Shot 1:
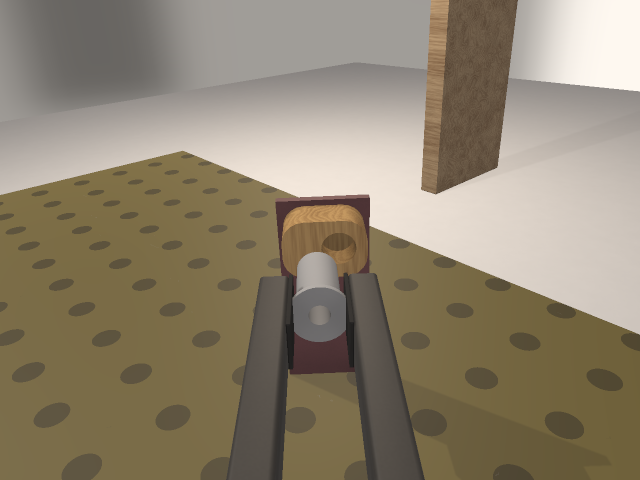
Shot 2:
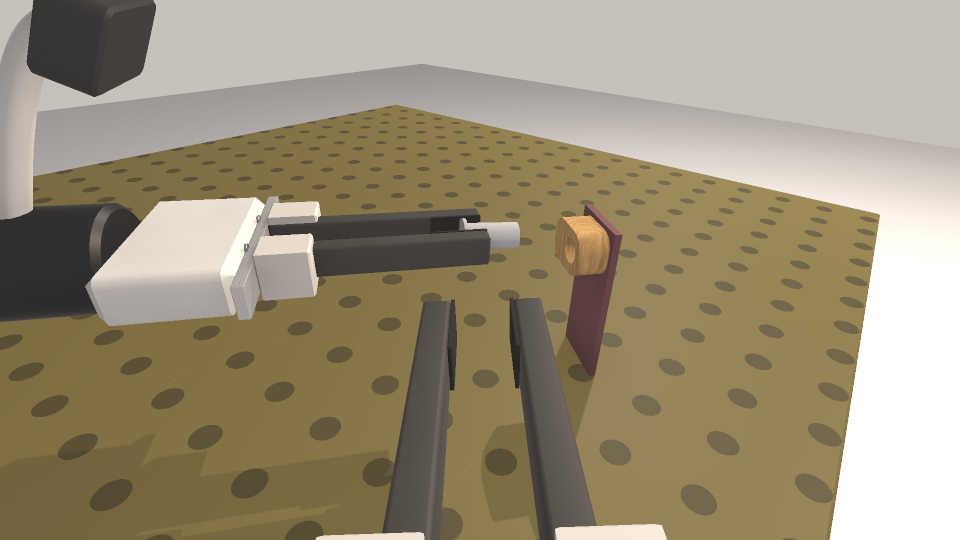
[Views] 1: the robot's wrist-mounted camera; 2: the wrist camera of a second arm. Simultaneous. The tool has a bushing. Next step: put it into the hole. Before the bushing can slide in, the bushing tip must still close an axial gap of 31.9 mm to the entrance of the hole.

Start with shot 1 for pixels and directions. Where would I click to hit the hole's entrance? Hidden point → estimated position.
(338,248)
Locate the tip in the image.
(317,270)
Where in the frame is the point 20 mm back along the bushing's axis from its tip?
(318,295)
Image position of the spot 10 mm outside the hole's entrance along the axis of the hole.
(339,259)
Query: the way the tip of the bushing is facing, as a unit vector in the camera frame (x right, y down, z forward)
[-0.03, -0.40, 0.92]
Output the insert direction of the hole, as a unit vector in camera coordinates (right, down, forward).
[-0.02, -0.45, 0.90]
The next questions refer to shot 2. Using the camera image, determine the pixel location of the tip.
(516,235)
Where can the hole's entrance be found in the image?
(570,250)
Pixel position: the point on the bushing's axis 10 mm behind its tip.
(500,235)
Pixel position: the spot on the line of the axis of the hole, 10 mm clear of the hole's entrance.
(554,251)
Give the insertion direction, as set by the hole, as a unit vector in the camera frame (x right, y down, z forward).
[0.98, -0.07, 0.20]
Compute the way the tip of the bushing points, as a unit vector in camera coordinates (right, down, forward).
[0.97, -0.04, 0.23]
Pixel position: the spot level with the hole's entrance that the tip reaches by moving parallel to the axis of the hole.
(565,232)
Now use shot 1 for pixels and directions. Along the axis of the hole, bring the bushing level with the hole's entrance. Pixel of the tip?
(316,235)
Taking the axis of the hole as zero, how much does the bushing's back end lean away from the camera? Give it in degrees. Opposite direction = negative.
-2.7
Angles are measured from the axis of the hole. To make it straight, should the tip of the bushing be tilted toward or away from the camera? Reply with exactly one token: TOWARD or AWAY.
TOWARD
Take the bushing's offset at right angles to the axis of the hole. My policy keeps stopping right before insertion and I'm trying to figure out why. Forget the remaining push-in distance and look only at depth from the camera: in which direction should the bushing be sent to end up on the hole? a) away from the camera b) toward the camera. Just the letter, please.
a
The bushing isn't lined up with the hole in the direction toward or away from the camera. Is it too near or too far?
Too near
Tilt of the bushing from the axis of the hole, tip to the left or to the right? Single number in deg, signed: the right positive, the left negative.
-1.0
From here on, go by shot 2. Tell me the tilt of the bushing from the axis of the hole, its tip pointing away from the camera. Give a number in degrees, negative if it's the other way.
2.1
